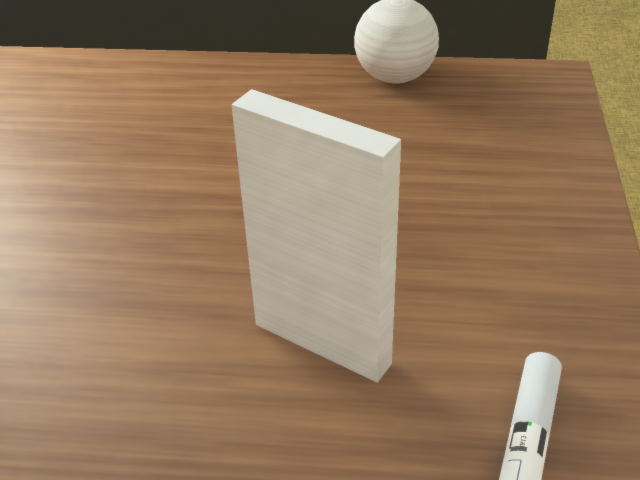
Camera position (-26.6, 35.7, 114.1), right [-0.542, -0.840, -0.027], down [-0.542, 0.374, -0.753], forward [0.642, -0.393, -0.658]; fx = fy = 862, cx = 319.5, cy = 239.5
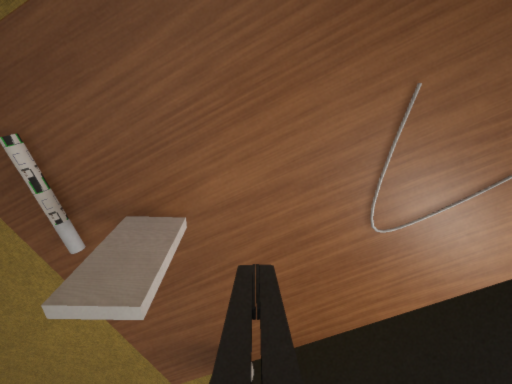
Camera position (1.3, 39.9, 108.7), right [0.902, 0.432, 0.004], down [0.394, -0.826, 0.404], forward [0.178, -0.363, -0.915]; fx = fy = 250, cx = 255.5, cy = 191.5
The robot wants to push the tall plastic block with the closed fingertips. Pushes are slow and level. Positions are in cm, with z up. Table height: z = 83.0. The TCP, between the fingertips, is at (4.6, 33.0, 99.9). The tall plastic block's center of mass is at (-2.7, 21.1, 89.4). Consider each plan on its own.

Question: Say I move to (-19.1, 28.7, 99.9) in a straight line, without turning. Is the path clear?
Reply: Yes.

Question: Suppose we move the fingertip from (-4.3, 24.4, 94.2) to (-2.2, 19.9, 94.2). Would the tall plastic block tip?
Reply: Yes.

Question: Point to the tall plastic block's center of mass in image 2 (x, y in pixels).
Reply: (132, 256)

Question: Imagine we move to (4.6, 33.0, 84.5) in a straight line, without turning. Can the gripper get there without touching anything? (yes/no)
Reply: yes

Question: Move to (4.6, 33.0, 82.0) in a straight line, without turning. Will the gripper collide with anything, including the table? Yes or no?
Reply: Yes
